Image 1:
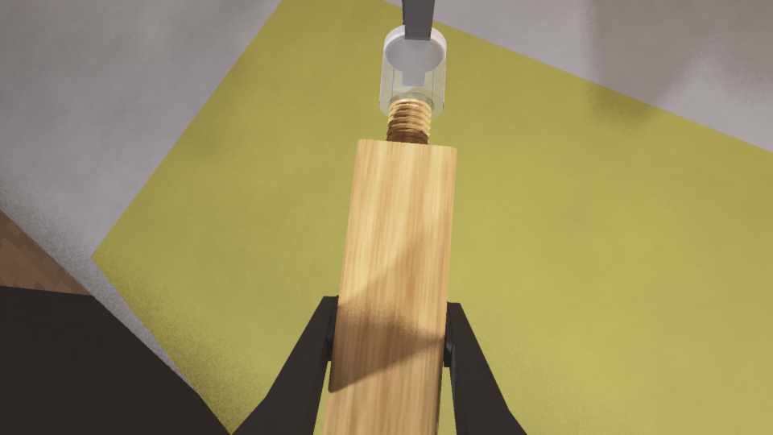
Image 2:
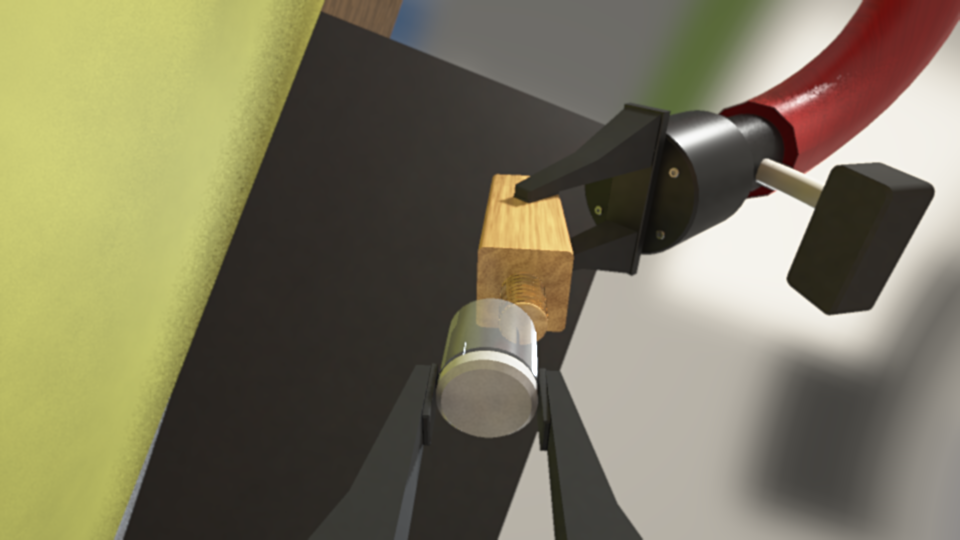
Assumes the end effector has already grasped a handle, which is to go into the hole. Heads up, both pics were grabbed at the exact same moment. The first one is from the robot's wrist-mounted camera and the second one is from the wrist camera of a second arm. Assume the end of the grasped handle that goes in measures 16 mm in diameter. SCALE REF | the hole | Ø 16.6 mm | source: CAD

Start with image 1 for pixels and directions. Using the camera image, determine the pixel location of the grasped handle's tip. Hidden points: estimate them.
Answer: (410, 108)
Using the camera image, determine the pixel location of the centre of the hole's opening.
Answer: (411, 106)
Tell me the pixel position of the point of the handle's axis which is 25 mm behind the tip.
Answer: (404, 171)
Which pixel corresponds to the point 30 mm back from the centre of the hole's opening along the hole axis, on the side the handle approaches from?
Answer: (407, 176)
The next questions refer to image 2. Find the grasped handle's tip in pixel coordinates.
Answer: (523, 325)
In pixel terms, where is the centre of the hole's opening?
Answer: (492, 335)
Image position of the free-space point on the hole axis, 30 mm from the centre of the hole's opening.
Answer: (496, 285)
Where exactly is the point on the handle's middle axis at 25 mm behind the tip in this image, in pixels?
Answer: (522, 286)
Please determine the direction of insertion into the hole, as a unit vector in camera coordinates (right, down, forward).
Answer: [-0.07, 0.49, -0.87]
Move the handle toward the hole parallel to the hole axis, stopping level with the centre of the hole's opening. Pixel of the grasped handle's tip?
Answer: (523, 338)
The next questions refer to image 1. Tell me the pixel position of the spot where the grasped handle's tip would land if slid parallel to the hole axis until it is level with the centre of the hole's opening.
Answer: (411, 92)
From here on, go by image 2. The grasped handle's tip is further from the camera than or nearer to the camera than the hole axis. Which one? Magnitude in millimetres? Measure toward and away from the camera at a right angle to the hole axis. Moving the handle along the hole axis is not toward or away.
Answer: 0.6 mm further
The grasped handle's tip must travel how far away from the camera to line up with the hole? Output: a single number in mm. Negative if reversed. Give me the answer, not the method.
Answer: -0.6
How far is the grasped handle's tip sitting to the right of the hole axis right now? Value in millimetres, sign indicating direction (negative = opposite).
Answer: +9.4
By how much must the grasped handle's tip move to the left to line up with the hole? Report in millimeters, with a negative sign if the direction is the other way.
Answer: +9.4
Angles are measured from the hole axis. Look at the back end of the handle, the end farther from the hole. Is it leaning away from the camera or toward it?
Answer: Away
